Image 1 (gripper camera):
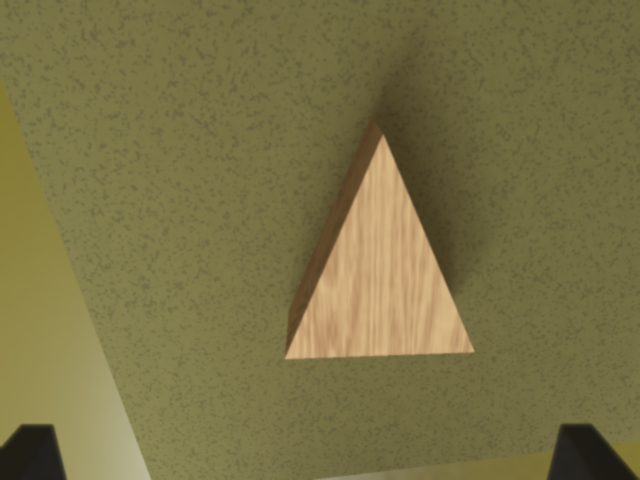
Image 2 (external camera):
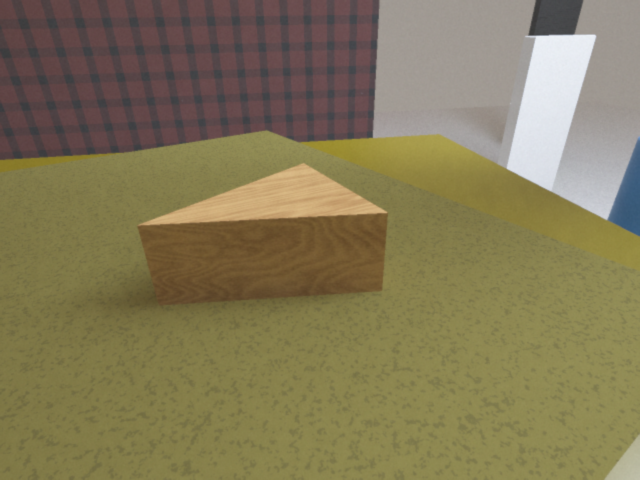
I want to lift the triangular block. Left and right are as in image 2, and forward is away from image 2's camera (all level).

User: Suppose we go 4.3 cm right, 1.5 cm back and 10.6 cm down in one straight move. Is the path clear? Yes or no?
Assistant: No
